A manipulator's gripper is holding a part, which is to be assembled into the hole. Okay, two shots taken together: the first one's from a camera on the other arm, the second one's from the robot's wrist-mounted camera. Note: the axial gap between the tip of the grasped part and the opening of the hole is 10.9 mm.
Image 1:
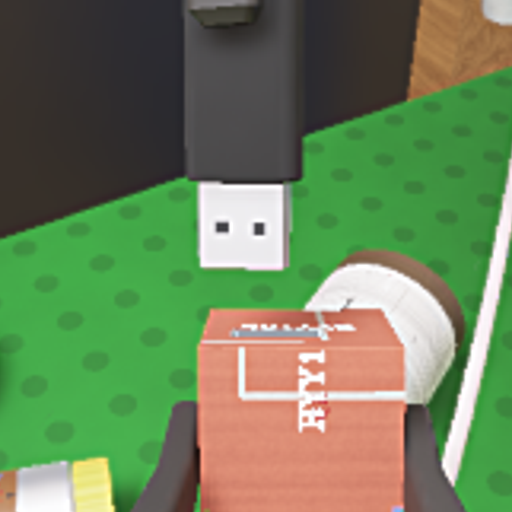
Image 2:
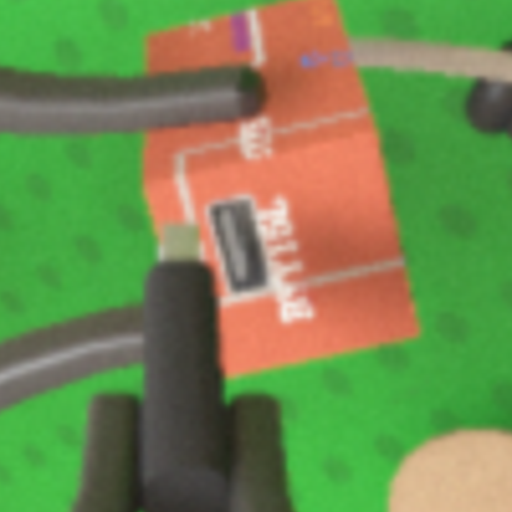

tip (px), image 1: [245, 267]
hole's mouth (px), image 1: [277, 333]
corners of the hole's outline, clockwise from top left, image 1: [235, 329], [318, 329], [320, 336], [233, 337]
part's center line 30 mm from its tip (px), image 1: [244, 48]
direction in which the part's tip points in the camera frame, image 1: [0.00, 0.99, 0.13]
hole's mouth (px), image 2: [240, 246]
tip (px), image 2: [179, 269]
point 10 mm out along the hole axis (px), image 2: [244, 286]
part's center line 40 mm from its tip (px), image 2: [184, 472]
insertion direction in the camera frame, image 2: [0.00, -0.41, 0.91]
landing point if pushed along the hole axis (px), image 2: [178, 227]
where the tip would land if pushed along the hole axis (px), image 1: [245, 343]
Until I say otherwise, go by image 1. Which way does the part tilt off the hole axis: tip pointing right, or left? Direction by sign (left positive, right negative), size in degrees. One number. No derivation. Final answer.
0
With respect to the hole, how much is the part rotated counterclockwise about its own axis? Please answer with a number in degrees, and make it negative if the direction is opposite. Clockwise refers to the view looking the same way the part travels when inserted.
-14
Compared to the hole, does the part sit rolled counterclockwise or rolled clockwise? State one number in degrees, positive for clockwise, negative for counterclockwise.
+14
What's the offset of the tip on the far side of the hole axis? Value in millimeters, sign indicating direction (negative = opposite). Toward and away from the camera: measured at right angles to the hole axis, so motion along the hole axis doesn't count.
-6.7
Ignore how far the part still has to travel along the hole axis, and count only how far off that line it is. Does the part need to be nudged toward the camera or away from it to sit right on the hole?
Away from it
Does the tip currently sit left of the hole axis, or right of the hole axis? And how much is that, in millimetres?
left, 4.6 mm
